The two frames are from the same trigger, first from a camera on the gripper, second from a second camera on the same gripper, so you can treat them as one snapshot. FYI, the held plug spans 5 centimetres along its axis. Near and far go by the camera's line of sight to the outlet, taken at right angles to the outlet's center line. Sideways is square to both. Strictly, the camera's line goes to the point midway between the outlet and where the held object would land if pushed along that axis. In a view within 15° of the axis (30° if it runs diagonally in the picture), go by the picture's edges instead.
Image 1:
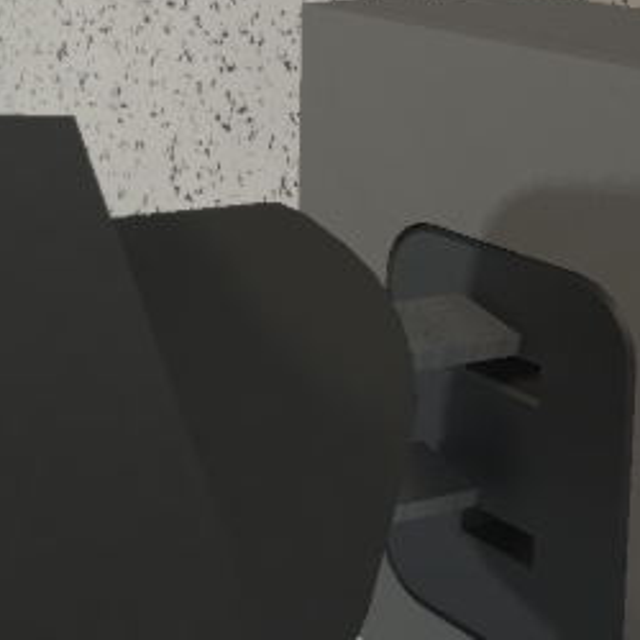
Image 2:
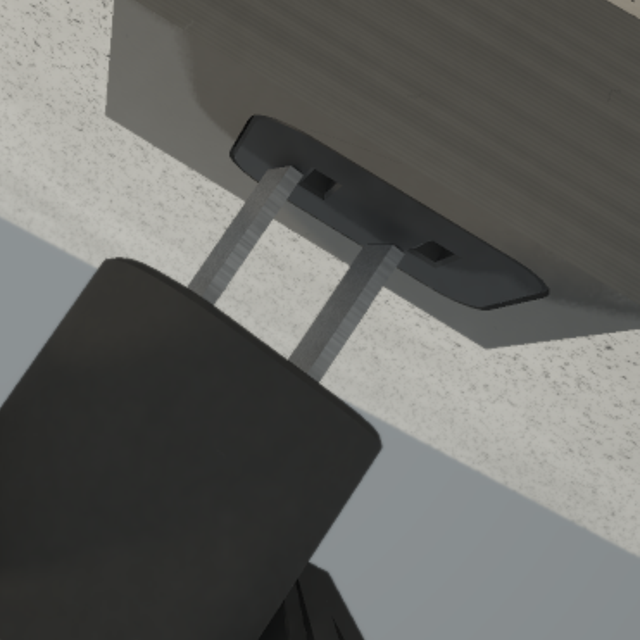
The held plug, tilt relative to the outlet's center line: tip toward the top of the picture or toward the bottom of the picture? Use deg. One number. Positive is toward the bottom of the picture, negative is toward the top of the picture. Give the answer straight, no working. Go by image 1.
2
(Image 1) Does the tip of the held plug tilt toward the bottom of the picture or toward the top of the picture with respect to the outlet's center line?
down
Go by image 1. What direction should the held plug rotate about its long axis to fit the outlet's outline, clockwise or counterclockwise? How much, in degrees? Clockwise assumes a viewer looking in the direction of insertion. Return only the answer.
counterclockwise, 14 deg
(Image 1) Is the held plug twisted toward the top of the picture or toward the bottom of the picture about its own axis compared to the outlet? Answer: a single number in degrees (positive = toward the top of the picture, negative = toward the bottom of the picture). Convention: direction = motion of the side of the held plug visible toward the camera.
-14
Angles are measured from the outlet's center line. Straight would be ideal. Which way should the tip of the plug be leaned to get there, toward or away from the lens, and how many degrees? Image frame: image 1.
Toward the lens, 2°
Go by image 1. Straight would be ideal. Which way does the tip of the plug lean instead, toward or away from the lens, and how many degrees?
Away from the lens, 2°
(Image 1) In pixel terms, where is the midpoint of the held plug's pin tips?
[471, 398]
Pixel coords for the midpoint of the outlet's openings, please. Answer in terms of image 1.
[495, 451]
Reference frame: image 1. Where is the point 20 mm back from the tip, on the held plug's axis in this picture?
[248, 437]
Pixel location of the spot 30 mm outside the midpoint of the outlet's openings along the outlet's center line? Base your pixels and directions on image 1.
[145, 541]
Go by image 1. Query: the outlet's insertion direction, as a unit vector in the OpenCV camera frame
[0.89, -0.08, 0.45]
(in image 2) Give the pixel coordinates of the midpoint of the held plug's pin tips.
[337, 208]
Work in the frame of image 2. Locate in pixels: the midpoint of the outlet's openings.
[375, 219]
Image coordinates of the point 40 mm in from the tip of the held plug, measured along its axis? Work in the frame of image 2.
[102, 554]
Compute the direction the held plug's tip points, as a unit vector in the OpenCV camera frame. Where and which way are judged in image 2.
[0.57, -0.81, 0.13]
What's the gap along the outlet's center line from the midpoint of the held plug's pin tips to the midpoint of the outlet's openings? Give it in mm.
0.5 mm
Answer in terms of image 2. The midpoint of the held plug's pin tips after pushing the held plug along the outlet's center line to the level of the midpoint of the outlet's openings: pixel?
[339, 203]
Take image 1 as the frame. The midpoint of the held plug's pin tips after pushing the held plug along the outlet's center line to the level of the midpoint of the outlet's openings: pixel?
[476, 397]
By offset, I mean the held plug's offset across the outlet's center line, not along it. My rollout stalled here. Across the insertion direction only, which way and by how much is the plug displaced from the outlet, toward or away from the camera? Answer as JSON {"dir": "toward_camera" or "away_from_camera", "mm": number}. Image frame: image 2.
{"dir": "away_from_camera", "mm": 1.7}
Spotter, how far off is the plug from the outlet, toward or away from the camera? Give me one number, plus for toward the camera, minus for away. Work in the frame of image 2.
-1.7 mm
